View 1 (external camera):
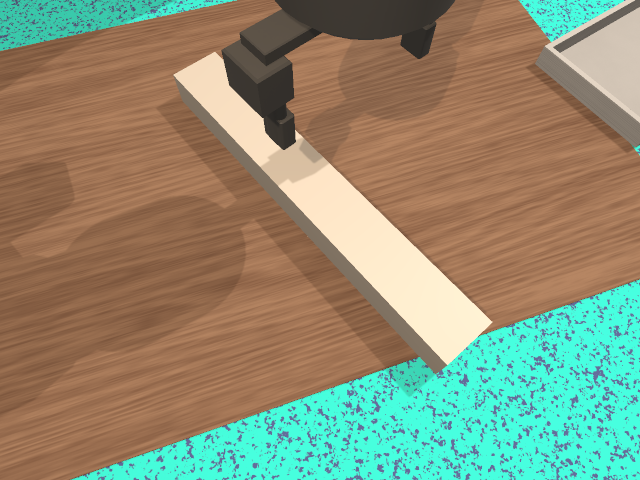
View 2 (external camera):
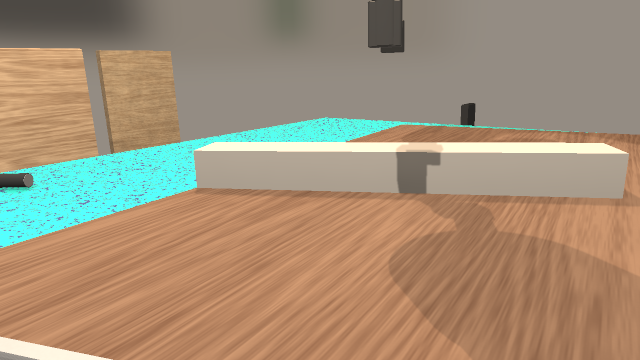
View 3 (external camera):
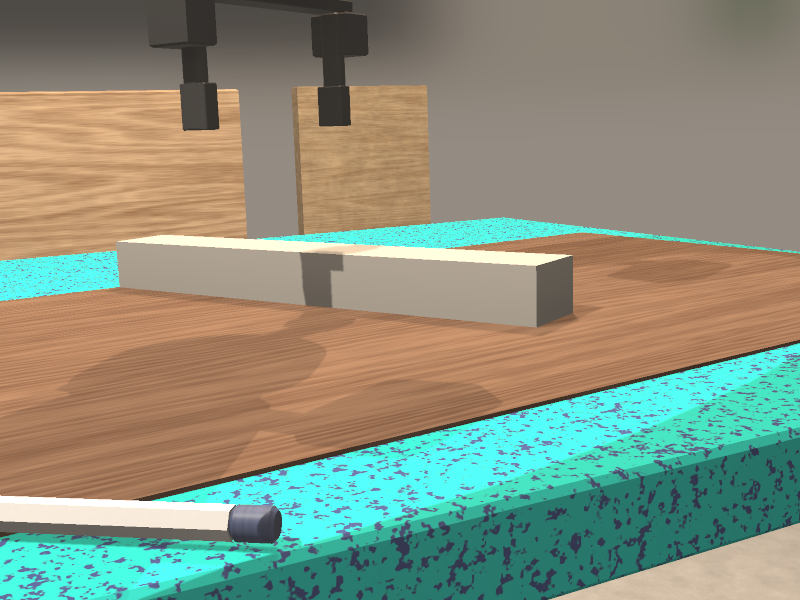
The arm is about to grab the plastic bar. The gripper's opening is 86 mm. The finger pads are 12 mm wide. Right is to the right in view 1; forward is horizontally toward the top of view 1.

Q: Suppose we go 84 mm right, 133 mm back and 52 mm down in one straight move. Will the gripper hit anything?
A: No.
